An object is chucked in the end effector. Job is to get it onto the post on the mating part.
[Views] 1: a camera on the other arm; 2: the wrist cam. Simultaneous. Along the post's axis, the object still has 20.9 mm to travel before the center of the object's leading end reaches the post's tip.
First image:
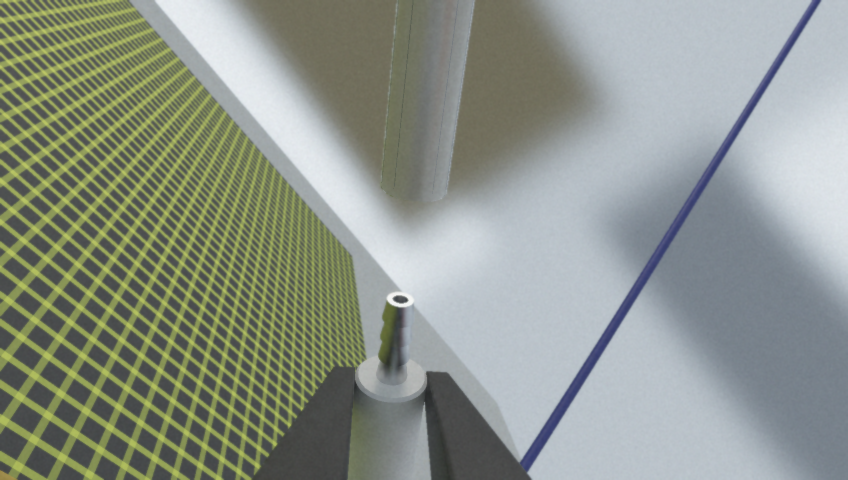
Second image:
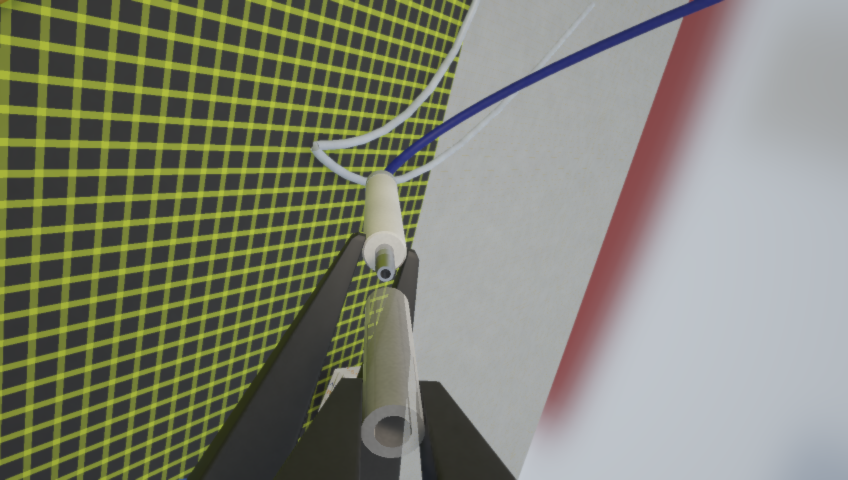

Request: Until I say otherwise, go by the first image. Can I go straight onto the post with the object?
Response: Yes. It's lined up and straight, so guide it straight on.
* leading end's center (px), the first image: (413, 190)
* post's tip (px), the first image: (400, 299)
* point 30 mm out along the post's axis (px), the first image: (419, 135)
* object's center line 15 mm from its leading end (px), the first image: (424, 97)
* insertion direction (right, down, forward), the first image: [-0.12, 0.89, 0.43]
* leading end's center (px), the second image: (387, 306)
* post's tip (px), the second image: (385, 273)
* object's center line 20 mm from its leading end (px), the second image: (389, 347)
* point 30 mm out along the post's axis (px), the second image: (387, 323)
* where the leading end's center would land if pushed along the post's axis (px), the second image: (385, 273)
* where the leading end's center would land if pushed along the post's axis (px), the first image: (400, 299)
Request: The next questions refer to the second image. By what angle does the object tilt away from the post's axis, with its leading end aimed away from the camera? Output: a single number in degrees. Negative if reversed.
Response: 0
